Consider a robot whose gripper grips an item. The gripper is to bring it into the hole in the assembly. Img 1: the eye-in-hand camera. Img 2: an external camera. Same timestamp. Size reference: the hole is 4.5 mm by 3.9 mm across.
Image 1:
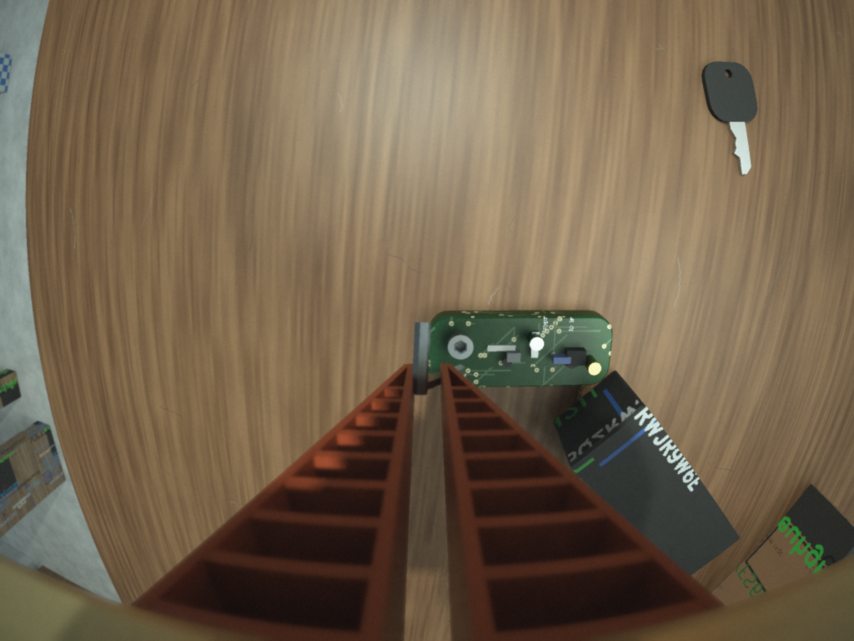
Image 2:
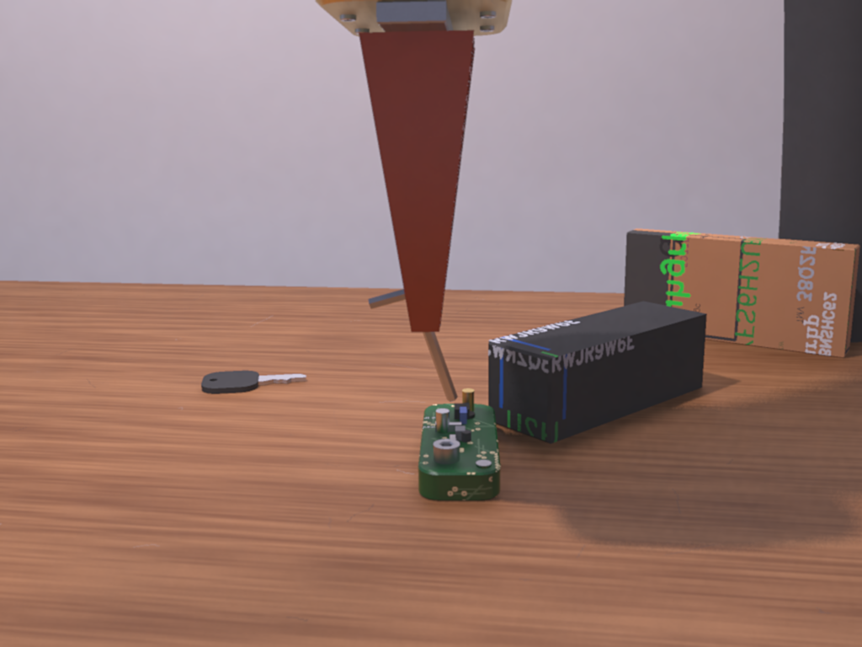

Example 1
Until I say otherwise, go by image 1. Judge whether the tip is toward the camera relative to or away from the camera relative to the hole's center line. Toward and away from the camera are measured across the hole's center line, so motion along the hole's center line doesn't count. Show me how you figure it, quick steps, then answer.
Image 1: tip at (460, 370), hole at (460, 347)
Image 2: tip at (452, 398), hole at (446, 443)
Let g be the gap along the axis, d the offset away from image 1's camera, and s the offset to the right in image 1
s ≈ -0.1 mm
In image 1 it looks 7.7 mm out along the axis: 0.33 g + 0.94 d = 7.7
In image 2 it looks 15.7 mm out along the axis: 0.93 g + 0.37 s = 15.7
Solving: g = 16.9 mm, d = 2.3 mm
So: away
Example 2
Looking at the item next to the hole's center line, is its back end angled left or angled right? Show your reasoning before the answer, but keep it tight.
Tip at (460, 370)
30 mm back along its center line: (435, 379)
If it were straight, that would be at (461, 411)
The difference has a component of 25.0 px left
At about 3.66 px/mm, that's 25.0 / 3.66 = 6.8 mm
Its back end leans asin(6.8 / 30) = 13° that way, so its tip points right
So: left
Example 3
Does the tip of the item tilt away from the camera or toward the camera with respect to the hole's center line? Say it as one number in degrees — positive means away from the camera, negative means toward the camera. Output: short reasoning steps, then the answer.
Tip at (460, 370)
30 mm back along its center line: (435, 379)
If it were straight, that would be at (461, 411)
The difference has a component of 28.6 px toward the camera
At about 3.3 px/mm, that's 28.6 / 3.3 = 8.7 mm
Its back end leans asin(8.7 / 30) = 17° that way, so its tip points away from the camera
So: +17
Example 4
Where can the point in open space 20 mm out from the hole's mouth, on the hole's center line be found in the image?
(461, 367)
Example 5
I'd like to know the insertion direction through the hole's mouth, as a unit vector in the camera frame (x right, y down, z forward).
[0.06, -0.27, 0.96]
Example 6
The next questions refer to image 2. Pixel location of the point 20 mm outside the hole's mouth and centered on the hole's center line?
(446, 390)
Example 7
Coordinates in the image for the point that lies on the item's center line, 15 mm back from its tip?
(440, 363)
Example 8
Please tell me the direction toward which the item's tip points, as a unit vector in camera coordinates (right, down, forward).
[0.30, 0.84, 0.45]
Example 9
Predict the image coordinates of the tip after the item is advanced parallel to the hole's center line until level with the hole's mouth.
(452, 443)
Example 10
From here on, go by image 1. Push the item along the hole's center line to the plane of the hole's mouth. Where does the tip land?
(460, 353)
